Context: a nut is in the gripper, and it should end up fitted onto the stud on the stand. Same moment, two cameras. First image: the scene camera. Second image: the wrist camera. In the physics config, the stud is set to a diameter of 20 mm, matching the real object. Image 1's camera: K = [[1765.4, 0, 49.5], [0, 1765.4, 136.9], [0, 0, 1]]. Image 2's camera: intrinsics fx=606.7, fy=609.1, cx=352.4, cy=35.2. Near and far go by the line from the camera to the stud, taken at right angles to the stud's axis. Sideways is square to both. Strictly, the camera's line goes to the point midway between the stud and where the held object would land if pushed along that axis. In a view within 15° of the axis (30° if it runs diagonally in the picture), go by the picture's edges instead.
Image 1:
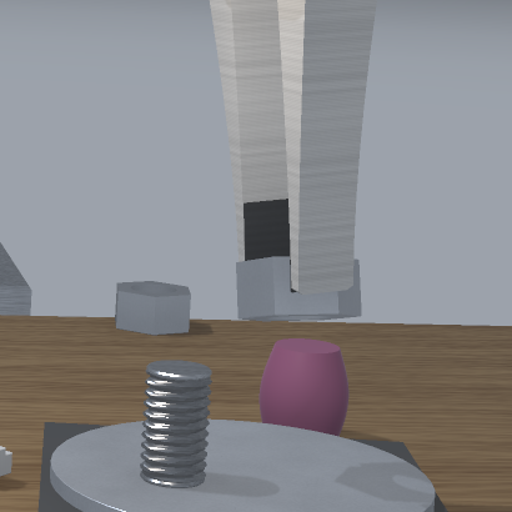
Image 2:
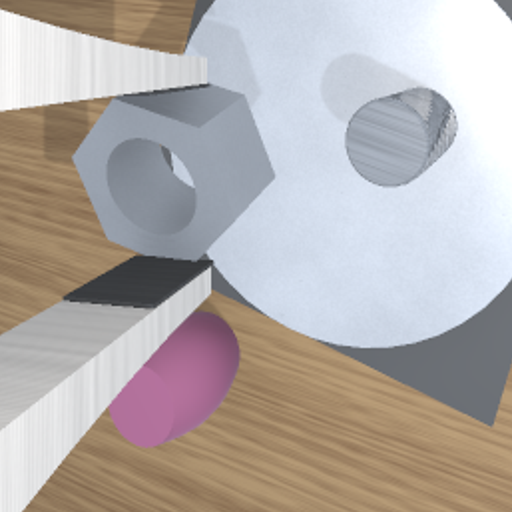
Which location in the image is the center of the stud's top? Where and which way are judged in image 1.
(179, 367)
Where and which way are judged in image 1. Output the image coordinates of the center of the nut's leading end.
(299, 317)
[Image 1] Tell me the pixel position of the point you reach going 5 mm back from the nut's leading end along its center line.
(299, 301)
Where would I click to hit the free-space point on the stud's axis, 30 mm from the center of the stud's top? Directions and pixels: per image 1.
(185, 266)
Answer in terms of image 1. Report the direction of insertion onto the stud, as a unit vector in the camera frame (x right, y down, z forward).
[-0.05, 0.99, 0.11]
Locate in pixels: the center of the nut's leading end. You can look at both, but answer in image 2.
(199, 148)
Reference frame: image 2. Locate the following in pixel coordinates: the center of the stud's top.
(385, 143)
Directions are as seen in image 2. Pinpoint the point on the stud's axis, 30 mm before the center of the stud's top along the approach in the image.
(334, 170)
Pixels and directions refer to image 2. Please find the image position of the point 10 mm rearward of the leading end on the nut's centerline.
(172, 170)
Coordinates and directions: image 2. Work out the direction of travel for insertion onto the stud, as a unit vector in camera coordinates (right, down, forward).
[0.34, 0.01, 0.94]
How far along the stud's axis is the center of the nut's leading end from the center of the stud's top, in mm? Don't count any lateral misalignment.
14 mm
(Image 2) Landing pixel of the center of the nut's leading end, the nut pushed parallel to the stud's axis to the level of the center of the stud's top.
(234, 138)
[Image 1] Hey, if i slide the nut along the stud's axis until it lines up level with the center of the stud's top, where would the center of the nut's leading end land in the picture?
(296, 365)
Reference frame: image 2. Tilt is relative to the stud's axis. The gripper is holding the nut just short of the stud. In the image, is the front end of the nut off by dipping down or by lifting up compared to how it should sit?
up
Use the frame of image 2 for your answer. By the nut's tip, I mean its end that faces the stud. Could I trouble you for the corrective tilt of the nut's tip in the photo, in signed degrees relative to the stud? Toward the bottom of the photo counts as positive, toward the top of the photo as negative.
+15.0°
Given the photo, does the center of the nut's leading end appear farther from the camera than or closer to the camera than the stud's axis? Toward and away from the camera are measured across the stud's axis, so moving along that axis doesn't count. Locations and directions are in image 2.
Farther
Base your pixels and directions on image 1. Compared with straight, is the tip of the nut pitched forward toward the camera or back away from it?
The tip is pitched forward toward the camera.
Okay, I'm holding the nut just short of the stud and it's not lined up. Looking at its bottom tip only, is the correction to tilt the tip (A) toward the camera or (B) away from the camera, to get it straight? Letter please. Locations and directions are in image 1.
B
